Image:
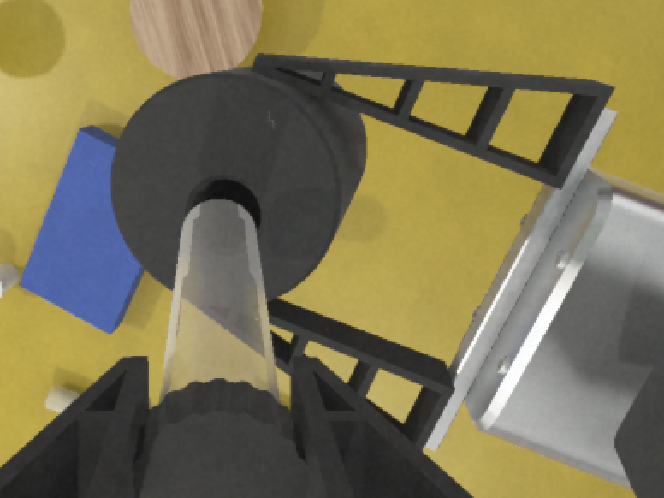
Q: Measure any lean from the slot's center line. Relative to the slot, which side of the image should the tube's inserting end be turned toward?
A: Right

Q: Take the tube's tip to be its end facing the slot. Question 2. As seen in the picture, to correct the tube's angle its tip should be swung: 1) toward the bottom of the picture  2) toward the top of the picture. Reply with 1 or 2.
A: 1

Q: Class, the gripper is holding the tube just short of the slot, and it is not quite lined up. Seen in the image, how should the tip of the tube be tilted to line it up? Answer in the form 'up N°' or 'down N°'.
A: down 5°

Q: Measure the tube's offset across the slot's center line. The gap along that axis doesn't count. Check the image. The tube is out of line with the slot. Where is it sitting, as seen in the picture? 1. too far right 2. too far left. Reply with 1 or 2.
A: 1

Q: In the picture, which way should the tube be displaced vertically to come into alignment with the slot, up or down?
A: Up
